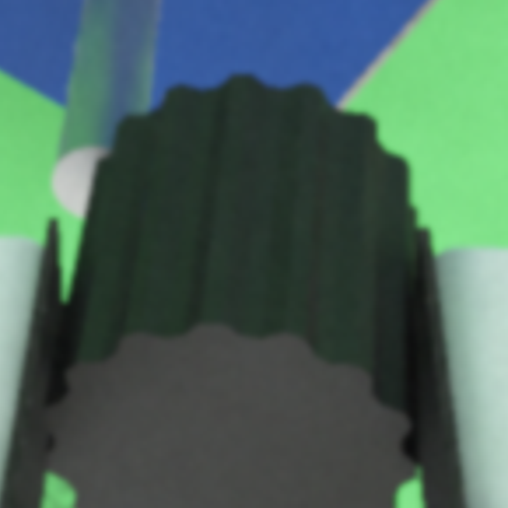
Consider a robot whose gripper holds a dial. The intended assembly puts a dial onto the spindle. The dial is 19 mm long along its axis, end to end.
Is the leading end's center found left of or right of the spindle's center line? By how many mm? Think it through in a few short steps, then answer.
Leading end at (253, 203), spindle at (96, 184)
Gap along the axis ≈ 1.3 mm
Pushed straight on, it lands at (253, 190)
Its miss has a component of 156.7 px right
Scale that way ≈ 17.32 px/mm
Offset = 156.7 / 17.32 = 9.0 mm
Answer: right, 9.0 mm
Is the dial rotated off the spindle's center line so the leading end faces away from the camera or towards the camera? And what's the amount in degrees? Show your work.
Leading end at (253, 203)
10 mm back along its center line: (240, 328)
If it were straight, that would be at (252, 314)
The difference has a component of 16.4 px away from the camera
At about 14.77 px/mm, that's 16.4 / 14.77 = 1.1 mm
Its rear end leans asin(1.1 / 10) = 6° that way, so its leading end points towards the camera
Answer: towards, 6°
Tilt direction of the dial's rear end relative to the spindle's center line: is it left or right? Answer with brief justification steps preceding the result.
Leading end at (253, 203)
10 mm back along its center line: (240, 328)
If it were straight, that would be at (252, 314)
The difference has a component of 10.3 px left
At about 19.0 px/mm, that's 10.3 / 19.0 = 0.5 mm
Its rear end leans asin(0.5 / 10) = 3° that way, so its leading end points right
Answer: left
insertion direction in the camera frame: [0.04, -0.57, 0.82]
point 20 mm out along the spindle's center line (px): (64, 419)
